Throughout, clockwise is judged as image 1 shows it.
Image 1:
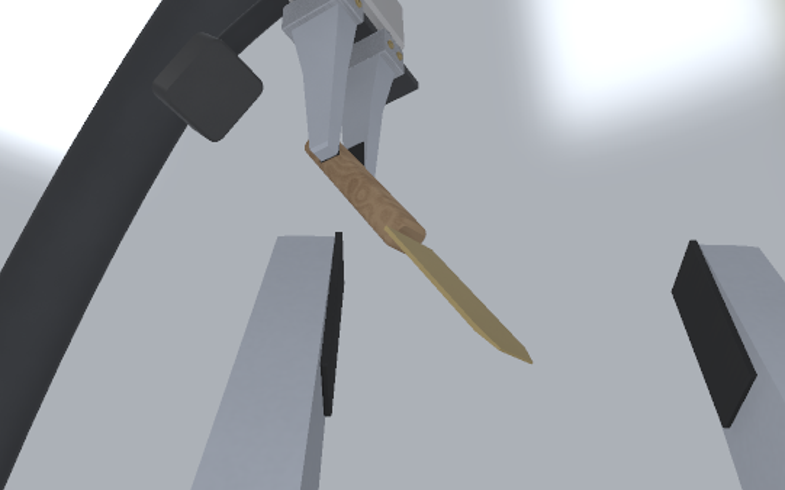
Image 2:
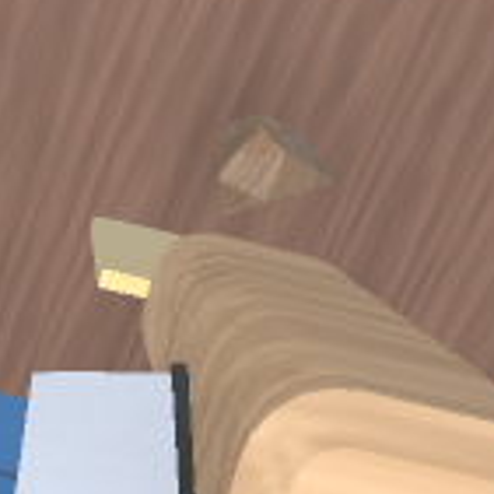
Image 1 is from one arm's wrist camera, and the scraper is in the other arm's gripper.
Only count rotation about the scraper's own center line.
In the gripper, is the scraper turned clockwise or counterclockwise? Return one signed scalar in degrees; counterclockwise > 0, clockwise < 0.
12.4
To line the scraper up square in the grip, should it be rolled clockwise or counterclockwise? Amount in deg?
12.4° clockwise
